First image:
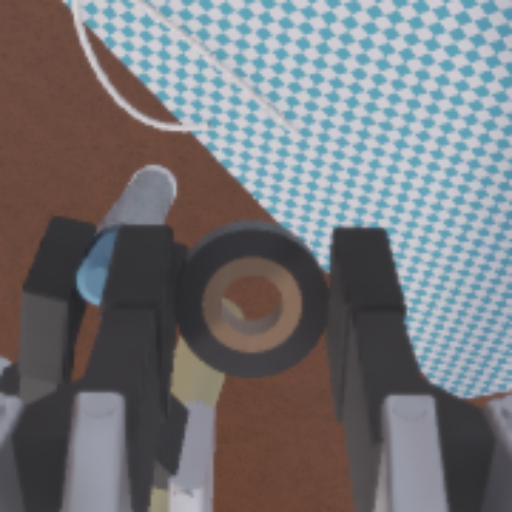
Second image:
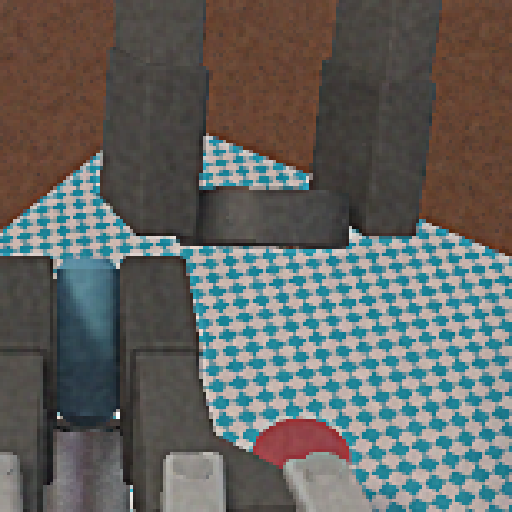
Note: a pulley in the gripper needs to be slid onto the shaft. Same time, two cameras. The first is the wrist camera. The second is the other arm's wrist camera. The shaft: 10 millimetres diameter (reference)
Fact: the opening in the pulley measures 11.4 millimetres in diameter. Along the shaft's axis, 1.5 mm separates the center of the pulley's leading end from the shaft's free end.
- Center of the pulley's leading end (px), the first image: (250, 292)
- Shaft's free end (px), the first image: (100, 283)
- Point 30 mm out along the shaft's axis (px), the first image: (74, 330)
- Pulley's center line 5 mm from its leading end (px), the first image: (251, 299)
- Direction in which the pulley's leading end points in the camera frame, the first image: [-0.03, -0.23, 0.97]
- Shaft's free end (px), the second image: (87, 257)
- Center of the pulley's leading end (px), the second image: (262, 247)
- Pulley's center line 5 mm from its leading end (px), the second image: (262, 217)
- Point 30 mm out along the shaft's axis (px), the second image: (87, 68)
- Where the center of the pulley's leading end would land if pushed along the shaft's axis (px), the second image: (262, 257)
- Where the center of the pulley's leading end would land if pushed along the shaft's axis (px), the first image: (250, 289)
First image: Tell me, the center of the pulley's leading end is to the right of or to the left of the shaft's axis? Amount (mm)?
Right, 28.4 mm
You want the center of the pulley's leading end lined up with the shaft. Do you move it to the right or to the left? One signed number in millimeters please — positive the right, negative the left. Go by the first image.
-28.4
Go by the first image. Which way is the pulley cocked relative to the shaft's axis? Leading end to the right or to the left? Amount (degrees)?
Left, 1.3 degrees
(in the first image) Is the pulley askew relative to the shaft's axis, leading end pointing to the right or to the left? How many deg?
Left, 1.3 degrees
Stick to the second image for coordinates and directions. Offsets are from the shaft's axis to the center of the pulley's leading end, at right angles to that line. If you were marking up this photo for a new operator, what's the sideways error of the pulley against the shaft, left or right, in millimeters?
Right, 28.0 mm
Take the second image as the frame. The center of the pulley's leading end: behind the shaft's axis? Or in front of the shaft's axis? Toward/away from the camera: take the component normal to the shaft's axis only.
Behind
